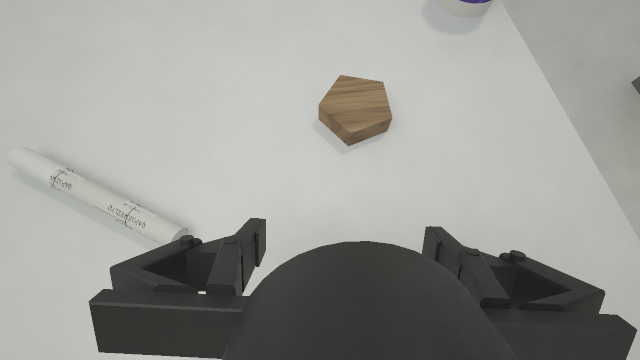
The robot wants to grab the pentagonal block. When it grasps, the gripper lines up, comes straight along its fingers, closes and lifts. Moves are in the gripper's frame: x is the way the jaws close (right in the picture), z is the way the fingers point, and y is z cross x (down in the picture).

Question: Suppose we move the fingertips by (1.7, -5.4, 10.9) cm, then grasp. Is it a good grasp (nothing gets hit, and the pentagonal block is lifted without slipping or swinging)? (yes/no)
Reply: no

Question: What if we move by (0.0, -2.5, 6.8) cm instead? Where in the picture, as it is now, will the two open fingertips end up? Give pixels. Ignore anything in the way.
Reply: (287, 151) and (394, 156)

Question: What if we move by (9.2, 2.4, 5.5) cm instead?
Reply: (426, 237) and (535, 242)

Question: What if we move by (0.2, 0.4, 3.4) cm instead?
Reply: (282, 213) and (406, 218)

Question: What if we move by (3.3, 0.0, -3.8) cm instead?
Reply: (347, 293) and (569, 304)

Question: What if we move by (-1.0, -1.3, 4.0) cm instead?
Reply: (262, 181) and (385, 187)

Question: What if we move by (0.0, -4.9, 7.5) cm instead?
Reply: (289, 113) and (396, 118)

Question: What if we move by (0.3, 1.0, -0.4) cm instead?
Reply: (270, 259) and (428, 267)
